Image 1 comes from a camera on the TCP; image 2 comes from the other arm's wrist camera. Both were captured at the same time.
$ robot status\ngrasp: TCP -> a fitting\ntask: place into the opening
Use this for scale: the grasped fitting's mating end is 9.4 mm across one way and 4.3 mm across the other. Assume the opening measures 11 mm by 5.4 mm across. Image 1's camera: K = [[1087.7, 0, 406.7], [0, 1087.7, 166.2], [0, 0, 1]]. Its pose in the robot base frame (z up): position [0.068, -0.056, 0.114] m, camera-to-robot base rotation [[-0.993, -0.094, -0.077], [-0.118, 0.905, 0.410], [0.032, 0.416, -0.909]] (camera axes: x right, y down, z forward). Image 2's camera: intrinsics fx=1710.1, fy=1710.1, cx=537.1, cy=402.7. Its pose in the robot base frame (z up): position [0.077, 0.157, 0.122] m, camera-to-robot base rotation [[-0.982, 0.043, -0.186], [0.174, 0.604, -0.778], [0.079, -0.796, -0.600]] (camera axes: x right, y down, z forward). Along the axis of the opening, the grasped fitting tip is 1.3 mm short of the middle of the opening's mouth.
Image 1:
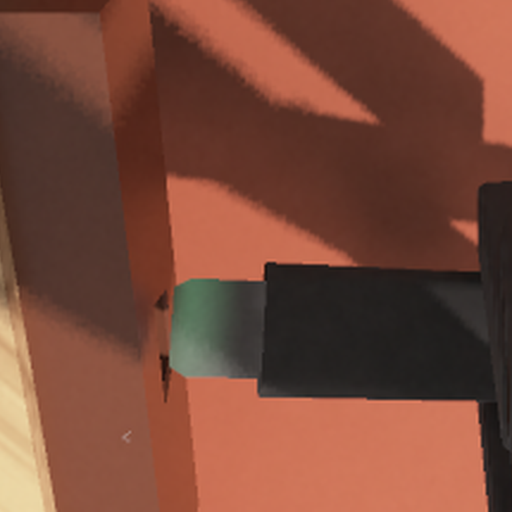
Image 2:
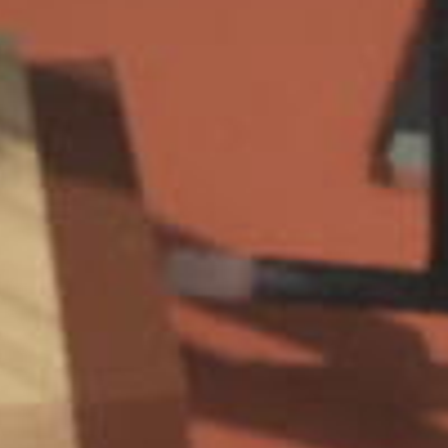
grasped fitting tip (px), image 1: (171, 325)
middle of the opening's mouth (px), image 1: (165, 339)
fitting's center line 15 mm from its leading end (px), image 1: (323, 331)
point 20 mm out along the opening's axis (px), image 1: (363, 336)
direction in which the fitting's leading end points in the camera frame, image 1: [-0.98, -0.06, -0.19]
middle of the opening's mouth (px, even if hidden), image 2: (155, 307)
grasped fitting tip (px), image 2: (163, 270)
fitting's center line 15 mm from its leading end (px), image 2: (308, 282)
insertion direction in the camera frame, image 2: [-0.95, 0.11, -0.28]
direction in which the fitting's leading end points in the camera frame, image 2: [-0.97, -0.06, -0.24]
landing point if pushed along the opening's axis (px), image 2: (150, 271)
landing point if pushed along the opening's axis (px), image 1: (158, 326)

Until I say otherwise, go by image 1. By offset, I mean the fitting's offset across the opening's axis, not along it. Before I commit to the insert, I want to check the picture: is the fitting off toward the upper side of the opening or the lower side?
It's off toward the upper side in the picture.

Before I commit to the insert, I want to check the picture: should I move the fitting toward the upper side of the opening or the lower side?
Move it toward the lower side in the picture.

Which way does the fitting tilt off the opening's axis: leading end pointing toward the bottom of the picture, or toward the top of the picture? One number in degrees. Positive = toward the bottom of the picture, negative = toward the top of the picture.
-3

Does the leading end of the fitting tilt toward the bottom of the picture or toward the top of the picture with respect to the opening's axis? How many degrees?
3 degrees up

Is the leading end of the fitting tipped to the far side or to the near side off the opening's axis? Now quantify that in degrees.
10 degrees to the near side

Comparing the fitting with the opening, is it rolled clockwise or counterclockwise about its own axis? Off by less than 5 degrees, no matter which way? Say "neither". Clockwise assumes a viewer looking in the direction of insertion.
clockwise

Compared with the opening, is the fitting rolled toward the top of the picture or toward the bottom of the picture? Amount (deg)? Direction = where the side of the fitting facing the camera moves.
31 degrees up

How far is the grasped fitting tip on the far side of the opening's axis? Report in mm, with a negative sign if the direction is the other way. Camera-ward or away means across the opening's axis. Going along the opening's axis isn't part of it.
-4
